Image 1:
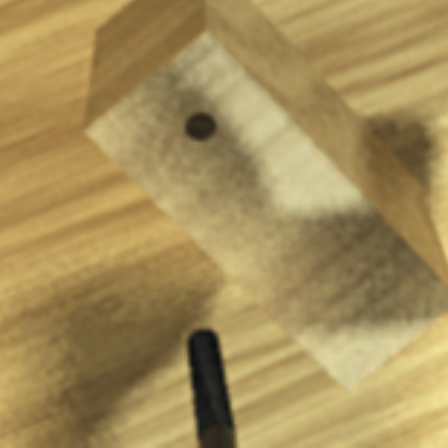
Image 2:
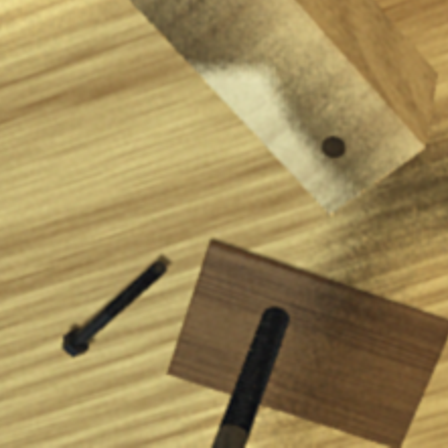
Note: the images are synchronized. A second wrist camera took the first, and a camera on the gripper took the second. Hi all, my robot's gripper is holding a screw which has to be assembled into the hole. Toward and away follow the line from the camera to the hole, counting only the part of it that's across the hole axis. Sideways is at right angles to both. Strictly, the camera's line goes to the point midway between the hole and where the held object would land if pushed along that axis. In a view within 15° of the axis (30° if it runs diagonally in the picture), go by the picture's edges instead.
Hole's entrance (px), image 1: (200, 126)
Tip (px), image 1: (203, 343)
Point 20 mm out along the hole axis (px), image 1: (206, 224)
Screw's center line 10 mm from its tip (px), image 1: (212, 408)
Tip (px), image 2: (276, 316)
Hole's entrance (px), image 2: (333, 147)
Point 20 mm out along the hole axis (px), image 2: (304, 221)
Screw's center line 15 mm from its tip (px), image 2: (230, 441)
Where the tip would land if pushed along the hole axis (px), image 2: (339, 147)
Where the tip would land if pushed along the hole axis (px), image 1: (193, 127)
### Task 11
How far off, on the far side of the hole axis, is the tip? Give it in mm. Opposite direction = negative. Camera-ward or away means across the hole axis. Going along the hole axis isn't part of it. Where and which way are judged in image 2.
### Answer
0
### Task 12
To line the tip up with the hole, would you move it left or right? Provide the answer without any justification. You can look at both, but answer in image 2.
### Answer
Left
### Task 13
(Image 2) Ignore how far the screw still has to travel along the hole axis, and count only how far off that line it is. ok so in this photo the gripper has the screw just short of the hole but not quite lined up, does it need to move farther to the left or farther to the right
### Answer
farther to the left
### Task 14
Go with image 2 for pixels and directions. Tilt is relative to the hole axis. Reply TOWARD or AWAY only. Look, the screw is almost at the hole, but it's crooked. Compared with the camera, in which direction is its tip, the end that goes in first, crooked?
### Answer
TOWARD
